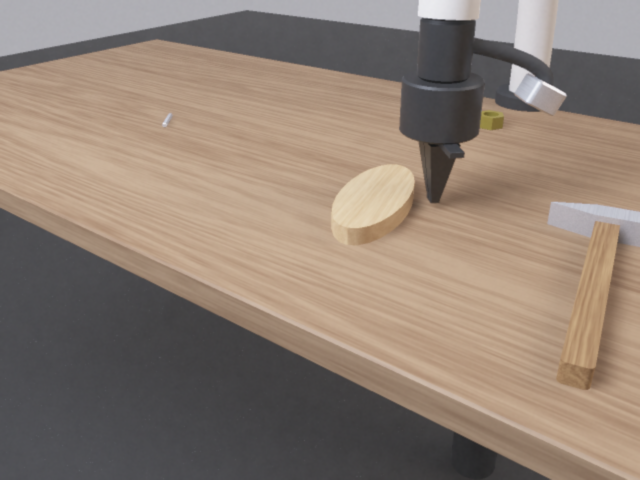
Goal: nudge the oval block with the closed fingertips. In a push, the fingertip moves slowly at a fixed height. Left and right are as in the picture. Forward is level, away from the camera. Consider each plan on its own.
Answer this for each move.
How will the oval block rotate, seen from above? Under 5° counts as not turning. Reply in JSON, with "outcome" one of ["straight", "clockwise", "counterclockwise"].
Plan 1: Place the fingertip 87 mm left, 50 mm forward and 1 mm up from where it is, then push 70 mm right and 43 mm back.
{"outcome": "clockwise"}
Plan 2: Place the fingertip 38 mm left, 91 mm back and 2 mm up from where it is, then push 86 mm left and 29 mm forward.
{"outcome": "clockwise"}
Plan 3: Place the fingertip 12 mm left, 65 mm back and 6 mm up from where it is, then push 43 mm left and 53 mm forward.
{"outcome": "straight"}
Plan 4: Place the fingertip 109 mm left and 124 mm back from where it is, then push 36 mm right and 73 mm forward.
{"outcome": "straight"}
